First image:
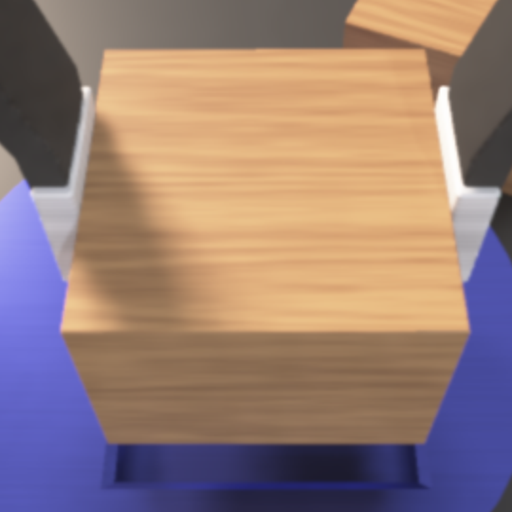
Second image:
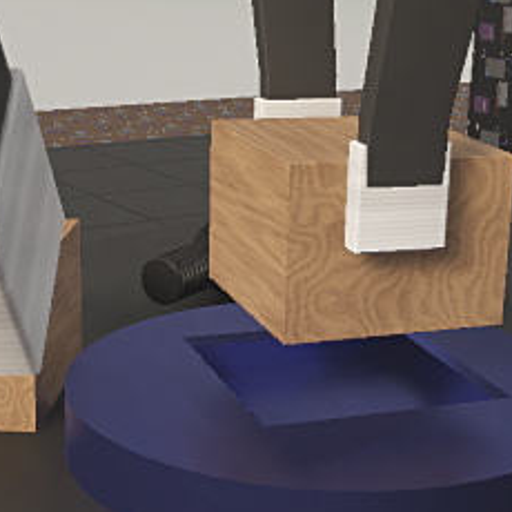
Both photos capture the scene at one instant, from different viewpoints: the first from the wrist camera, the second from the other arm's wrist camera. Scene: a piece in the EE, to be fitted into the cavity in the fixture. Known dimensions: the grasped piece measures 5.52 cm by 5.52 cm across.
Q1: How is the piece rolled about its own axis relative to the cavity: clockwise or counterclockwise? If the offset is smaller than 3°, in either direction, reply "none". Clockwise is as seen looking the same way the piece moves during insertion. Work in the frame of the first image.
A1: none
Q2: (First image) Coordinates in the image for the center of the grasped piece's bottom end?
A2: (266, 307)
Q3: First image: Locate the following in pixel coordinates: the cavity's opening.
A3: (266, 341)
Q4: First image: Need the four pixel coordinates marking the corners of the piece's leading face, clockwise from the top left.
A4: (136, 195), (396, 194), (424, 444), (108, 444)
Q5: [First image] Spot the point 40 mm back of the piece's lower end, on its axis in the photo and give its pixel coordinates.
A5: (265, 176)
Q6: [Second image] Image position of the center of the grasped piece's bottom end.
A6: (349, 299)
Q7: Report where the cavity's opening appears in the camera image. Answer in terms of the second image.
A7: (339, 366)
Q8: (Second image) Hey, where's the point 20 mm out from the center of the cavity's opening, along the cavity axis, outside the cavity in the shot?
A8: (343, 290)
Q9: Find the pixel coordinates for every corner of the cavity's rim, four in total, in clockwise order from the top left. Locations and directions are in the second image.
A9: (192, 339), (396, 321), (500, 395), (268, 422)
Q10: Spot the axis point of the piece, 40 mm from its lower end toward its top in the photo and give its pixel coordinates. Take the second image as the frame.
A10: (357, 140)
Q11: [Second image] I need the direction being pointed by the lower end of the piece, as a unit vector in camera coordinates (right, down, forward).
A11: [-0.05, 0.95, 0.31]
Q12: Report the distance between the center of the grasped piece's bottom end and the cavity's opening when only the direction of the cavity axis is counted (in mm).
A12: 17.4 mm
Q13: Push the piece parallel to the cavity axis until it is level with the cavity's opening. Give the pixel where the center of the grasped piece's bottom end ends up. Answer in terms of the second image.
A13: (346, 365)
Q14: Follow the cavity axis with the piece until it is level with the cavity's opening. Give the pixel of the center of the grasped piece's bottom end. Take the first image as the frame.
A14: (266, 348)
